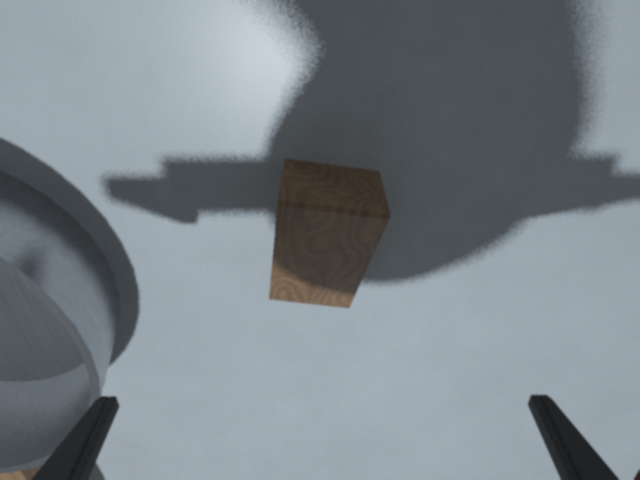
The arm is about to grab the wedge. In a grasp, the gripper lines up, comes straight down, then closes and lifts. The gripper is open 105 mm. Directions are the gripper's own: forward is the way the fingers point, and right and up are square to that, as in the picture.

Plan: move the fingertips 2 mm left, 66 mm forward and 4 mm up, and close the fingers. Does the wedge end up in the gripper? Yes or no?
Yes

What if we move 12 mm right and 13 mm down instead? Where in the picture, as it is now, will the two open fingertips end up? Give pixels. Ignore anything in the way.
[174, 432] and [561, 431]

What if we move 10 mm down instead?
[127, 424] and [520, 422]

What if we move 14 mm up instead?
[105, 361] and [541, 359]

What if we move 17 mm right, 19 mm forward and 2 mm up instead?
[201, 343] and [566, 341]
